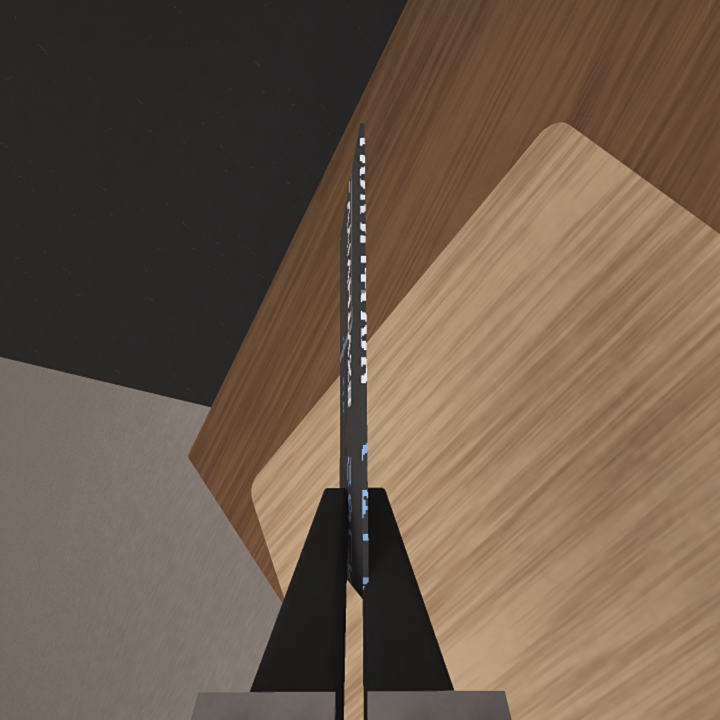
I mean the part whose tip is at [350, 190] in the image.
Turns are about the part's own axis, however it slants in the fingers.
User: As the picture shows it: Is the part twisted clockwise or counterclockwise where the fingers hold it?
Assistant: Clockwise

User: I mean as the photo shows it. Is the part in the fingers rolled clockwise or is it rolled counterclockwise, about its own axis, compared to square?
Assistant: Clockwise

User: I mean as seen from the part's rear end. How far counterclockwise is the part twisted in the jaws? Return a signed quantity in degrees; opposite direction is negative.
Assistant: -6

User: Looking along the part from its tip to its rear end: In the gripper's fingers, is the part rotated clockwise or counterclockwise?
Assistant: Counterclockwise
